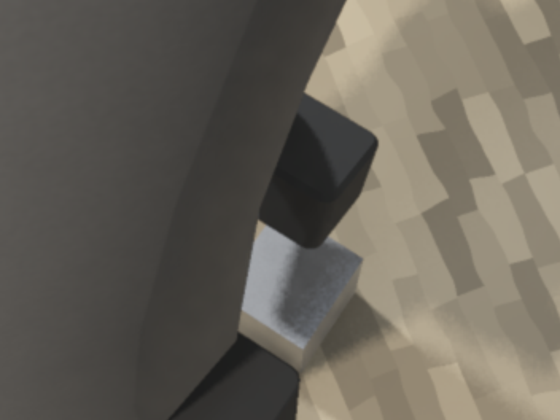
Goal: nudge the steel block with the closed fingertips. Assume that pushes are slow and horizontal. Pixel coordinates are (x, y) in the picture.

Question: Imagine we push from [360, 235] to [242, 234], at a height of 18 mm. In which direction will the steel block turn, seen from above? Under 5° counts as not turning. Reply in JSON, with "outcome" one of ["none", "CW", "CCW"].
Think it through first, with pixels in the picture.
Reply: In the picture, it goes mostly left.
The center of mass is at [290, 292].
The push's line passes above the center of mass.
Pushing left, above the center of mass, turns it counterclockwise.
Answer: {"outcome": "CCW"}
